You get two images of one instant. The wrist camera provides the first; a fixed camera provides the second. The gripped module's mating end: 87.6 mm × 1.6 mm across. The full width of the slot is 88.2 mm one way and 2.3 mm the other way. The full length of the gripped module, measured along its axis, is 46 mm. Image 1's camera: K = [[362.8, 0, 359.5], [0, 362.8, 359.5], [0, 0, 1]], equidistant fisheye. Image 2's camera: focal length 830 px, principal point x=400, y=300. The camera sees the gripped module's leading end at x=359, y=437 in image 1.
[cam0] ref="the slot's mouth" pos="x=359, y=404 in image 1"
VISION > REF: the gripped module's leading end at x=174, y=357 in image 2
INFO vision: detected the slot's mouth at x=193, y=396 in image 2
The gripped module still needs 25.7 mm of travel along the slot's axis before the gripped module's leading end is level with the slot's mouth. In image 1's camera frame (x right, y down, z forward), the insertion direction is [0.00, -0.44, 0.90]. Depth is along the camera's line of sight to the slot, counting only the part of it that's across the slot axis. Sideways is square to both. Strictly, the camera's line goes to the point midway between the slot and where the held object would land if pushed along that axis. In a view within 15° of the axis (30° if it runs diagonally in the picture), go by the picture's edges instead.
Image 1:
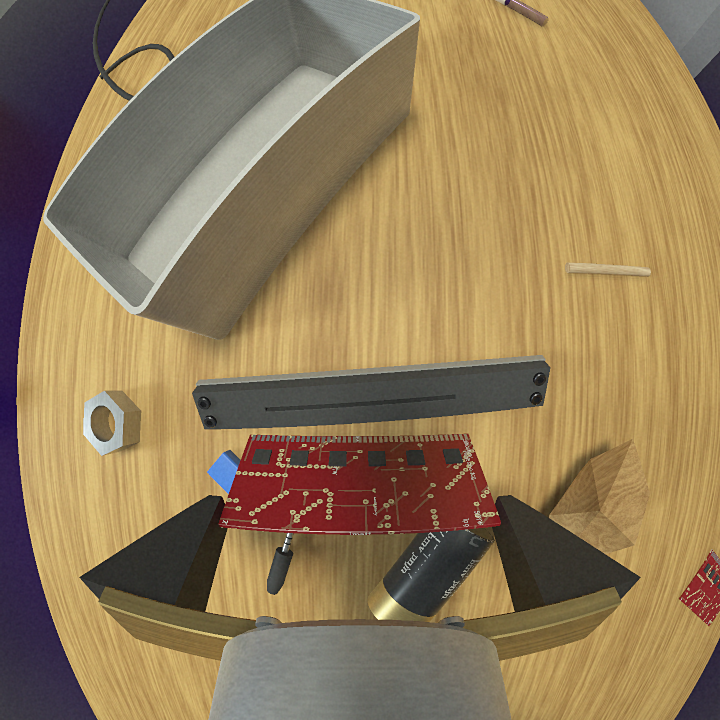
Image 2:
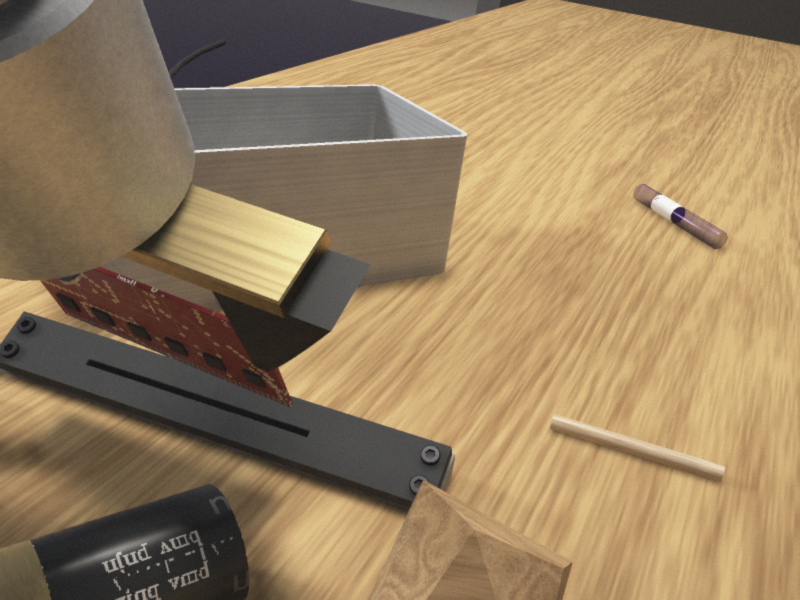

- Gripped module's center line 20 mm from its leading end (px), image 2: x=155, y=326
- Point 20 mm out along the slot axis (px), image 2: x=177, y=369

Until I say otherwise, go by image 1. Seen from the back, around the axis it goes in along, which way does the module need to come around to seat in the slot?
Counterclockwise
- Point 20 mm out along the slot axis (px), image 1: x=359, y=431

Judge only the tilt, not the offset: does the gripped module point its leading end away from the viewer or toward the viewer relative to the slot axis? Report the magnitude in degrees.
1° toward
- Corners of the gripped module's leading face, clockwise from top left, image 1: x=255, y=434, x=463, y=433, x=462, y=436, x=255, y=437
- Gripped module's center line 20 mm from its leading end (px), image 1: x=359, y=473
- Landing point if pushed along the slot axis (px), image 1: x=359, y=401
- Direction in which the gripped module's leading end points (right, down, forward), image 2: [0.06, 0.53, 0.84]

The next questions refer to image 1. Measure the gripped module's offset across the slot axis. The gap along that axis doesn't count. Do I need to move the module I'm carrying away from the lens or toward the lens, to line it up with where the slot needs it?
I need to move it away from the lens.

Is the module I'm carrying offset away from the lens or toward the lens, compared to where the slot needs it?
It's offset toward the lens.
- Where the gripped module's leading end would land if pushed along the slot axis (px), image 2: x=195, y=393
